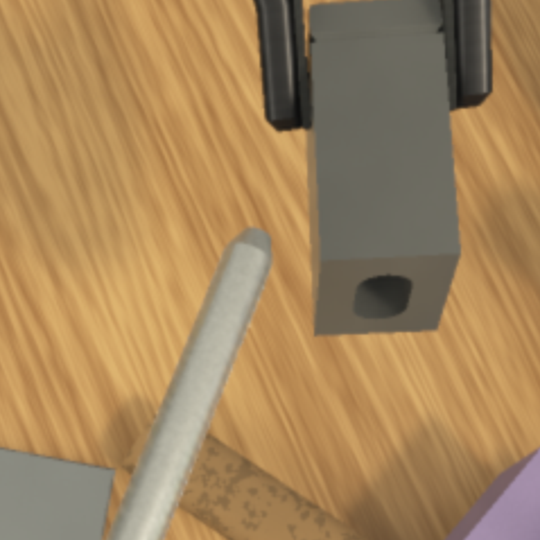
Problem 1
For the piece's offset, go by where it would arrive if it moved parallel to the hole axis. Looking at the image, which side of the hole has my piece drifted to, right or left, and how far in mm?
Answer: Left, 17.4 mm
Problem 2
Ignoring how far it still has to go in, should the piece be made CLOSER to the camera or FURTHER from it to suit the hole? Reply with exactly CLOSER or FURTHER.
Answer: FURTHER
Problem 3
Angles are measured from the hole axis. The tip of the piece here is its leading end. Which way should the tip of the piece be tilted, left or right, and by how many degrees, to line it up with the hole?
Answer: Left, 21 degrees
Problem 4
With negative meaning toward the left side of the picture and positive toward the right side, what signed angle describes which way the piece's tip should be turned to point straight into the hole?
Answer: -21°
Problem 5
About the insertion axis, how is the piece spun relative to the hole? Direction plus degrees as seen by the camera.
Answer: CW 8°
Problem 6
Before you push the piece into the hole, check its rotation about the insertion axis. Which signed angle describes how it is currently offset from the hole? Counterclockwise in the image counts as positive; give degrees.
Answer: -8°
